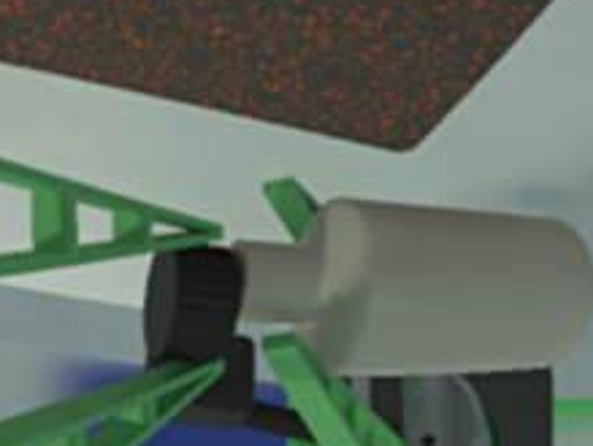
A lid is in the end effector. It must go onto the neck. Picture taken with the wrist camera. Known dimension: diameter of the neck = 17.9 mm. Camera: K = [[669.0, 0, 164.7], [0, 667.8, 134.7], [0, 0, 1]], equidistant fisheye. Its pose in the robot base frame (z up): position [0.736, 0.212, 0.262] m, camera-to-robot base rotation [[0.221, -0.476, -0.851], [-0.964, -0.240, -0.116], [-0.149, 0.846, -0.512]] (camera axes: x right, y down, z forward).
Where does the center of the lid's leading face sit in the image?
(218, 304)

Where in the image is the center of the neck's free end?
(232, 280)

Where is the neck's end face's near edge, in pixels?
(246, 280)

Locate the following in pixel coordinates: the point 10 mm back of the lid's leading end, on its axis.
(171, 300)

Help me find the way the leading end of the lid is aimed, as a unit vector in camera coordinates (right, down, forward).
[0.96, 0.16, 0.24]

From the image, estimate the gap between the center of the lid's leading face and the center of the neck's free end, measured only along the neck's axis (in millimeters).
3.9

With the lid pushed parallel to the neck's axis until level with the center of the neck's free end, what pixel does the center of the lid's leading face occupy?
(235, 305)

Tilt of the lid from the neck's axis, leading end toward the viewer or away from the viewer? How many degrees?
4° away

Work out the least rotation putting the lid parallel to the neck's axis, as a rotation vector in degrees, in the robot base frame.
[0, -1, 4]

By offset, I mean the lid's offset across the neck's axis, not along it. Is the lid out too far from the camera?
No

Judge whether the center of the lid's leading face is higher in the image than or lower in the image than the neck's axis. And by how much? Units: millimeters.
5.3 mm lower

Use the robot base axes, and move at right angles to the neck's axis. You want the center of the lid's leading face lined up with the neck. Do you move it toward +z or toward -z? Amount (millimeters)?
6.0 mm -z

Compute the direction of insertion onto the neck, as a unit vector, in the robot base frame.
[0.00, -0.99, -0.13]
